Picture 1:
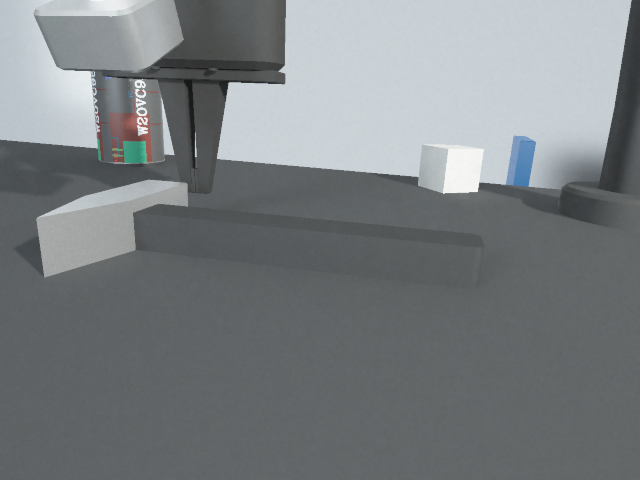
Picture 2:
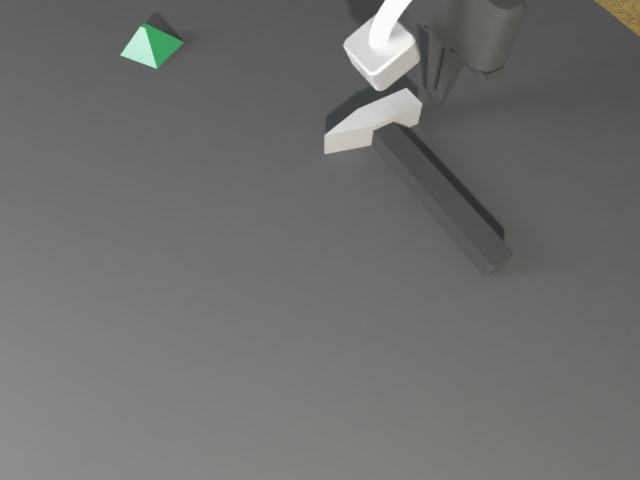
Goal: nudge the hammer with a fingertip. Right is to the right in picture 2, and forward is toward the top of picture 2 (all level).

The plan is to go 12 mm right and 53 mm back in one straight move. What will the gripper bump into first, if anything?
Nothing
